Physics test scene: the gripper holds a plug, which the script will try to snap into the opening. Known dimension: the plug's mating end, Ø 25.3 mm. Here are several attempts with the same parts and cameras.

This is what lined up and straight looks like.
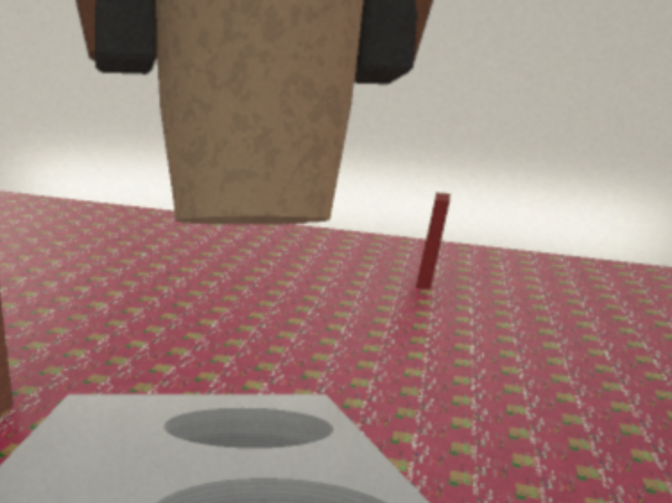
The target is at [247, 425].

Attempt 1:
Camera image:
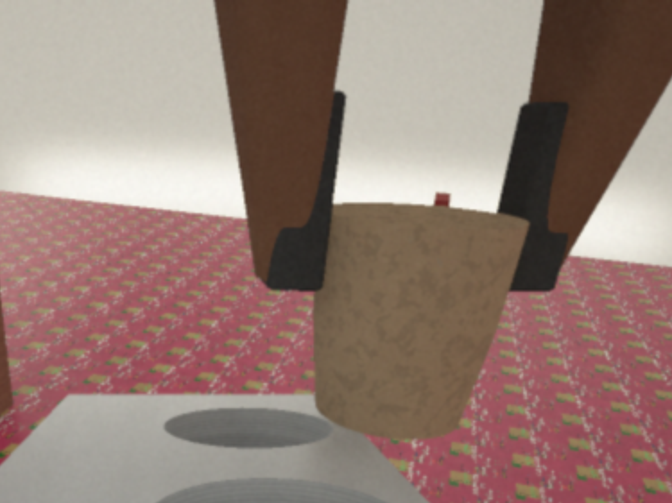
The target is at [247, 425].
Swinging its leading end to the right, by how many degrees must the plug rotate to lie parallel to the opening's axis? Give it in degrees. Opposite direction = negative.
4
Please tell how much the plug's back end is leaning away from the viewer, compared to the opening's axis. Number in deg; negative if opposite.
-10
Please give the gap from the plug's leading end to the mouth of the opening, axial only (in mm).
2.2 mm

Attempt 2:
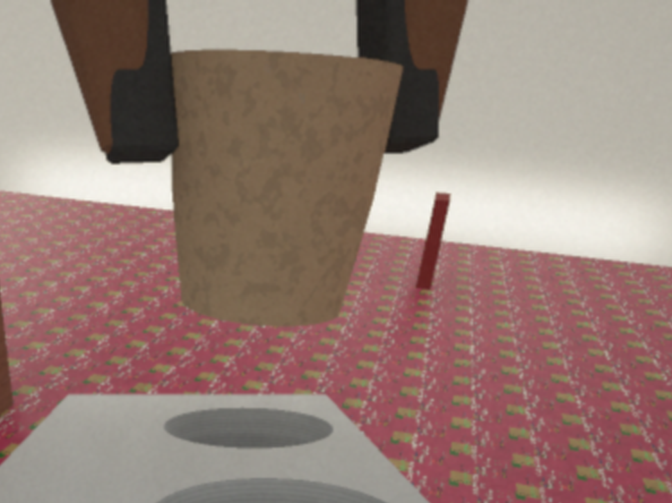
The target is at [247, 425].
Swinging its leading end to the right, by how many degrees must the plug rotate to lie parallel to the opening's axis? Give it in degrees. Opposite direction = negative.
4
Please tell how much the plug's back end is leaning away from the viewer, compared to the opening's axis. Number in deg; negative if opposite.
-11
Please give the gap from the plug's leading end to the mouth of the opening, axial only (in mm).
18.4 mm
